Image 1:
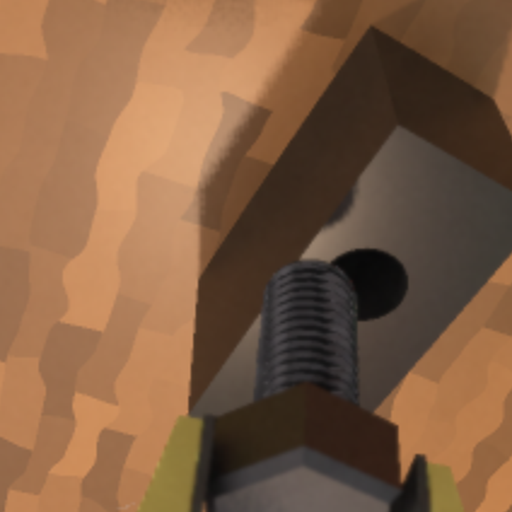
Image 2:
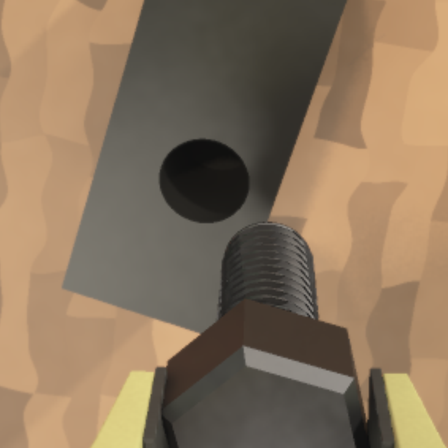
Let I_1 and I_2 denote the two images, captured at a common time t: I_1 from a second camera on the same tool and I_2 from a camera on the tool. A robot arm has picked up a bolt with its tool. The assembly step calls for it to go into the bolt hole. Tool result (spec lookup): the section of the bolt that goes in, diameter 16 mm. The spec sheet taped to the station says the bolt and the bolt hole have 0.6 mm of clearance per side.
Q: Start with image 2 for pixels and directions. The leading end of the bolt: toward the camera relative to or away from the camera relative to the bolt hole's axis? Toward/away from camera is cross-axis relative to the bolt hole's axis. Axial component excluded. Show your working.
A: Image 2: leading end at (267, 261), bolt hole at (204, 181)
Image 1: leading end at (310, 295), bolt hole at (363, 285)
Let g be the gap along the axis, d the offset away from image 2's camera, and s the offset to the right in image 2
s ≈ 14.4 mm
In image 2 it looks 9.6 mm out along the axis: 0.4 g + 0.91 d - 0.08 s = 9.6
In image 1 it looks 0.4 mm out along the axis: 0.59 g - 0.66 d - 0.47 s = 0.4
Solving: g = 17.0 mm, d = 4.3 mm
Final answer: away

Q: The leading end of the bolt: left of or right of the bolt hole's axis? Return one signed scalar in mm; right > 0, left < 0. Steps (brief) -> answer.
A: Leading end at (267, 261), bolt hole at (204, 181)
Gap along the axis ≈ 17.1 mm
Pushed straight in, it lands at (273, 220)
Its miss has a component of 76.7 px right
Scale that way ≈ 5.32 px/mm
Offset = 76.7 / 5.32 = 14.4 mm
Final answer: 14.4

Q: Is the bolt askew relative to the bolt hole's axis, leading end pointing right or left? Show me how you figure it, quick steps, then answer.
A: Leading end at (267, 261)
50 mm back along its center line: (267, 436)
If it were straight, that would be at (241, 436)
The difference has a component of 25.5 px right
At about 7.8 px/mm, that's 25.5 / 7.8 = 3.3 mm
Its tail end leans asin(3.3 / 50) = 4° that way, so its leading end points left
Final answer: left

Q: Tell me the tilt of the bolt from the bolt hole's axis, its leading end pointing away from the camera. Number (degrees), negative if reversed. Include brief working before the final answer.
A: Leading end at (267, 261)
50 mm back along its center line: (267, 436)
If it were straight, that would be at (241, 436)
The difference has a component of 5.8 px toward the camera
At about 6.55 px/mm, that's 5.8 / 6.55 = 0.9 mm
Its tail end leans asin(0.9 / 50) = 1° that way, so its leading end points away from the camera
Final answer: 1
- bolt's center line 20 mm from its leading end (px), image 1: (307, 371)
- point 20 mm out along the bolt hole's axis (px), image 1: (373, 352)
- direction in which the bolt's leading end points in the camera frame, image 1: [0.01, -0.66, 0.75]
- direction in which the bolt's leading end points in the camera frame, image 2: [0.03, -0.33, 0.94]
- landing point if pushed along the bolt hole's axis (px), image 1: (306, 241)

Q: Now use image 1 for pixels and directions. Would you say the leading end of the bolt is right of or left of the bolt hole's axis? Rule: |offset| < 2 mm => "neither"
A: left

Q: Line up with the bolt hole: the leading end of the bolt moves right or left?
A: right
